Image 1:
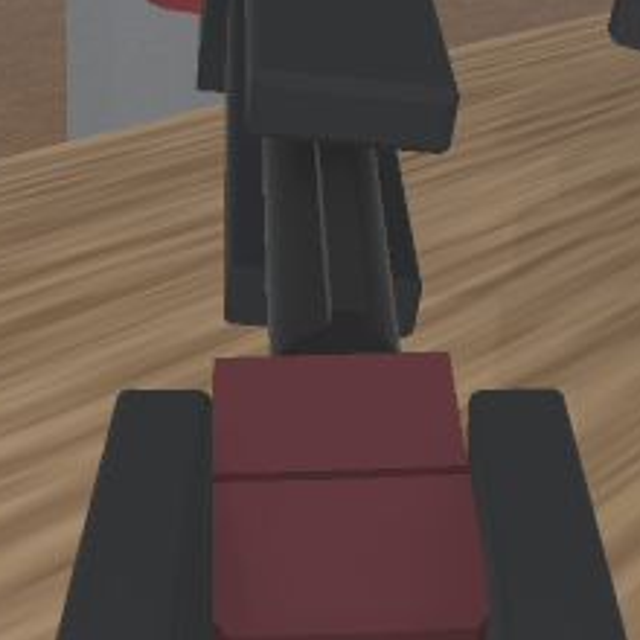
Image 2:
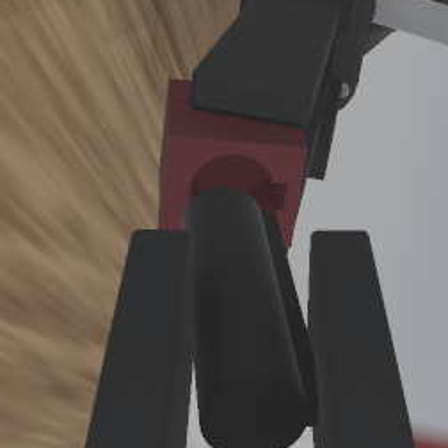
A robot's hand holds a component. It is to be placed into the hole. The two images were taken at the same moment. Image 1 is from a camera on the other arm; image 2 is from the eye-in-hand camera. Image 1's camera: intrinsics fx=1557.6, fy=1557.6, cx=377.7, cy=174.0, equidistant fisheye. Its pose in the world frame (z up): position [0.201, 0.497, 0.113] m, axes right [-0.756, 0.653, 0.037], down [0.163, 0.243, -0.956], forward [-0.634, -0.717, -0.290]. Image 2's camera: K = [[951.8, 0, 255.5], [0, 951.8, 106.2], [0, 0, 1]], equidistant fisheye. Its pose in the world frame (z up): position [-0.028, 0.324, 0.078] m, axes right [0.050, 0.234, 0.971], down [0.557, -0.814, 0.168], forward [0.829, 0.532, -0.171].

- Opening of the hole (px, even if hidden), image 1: (330, 455)
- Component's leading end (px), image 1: (336, 377)
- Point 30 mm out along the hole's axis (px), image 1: (315, 254)
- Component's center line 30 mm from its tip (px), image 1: (322, 195)
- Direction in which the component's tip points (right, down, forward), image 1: [0.08, 0.59, -0.81]
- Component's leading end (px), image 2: (222, 222)
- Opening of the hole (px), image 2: (231, 193)
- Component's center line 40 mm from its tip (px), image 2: (246, 371)
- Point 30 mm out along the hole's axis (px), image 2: (244, 284)
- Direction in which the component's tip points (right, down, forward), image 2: [-0.11, -0.38, 0.92]
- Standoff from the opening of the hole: 13.4 mm
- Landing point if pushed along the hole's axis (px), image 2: (218, 185)
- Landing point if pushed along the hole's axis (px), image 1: (345, 475)
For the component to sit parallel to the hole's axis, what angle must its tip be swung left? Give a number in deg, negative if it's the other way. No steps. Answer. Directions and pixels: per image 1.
0
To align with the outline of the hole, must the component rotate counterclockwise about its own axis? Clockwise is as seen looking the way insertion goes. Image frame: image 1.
No
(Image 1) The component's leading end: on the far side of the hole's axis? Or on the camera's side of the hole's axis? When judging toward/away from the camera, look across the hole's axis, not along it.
Far side
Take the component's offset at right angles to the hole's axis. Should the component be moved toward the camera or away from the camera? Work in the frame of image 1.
toward the camera
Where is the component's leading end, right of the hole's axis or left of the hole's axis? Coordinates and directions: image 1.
Right
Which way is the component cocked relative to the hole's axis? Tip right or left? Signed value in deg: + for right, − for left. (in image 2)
-1
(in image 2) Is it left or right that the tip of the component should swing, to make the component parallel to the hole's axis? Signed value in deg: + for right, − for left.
1
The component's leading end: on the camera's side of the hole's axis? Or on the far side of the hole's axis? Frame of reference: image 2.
Camera's side
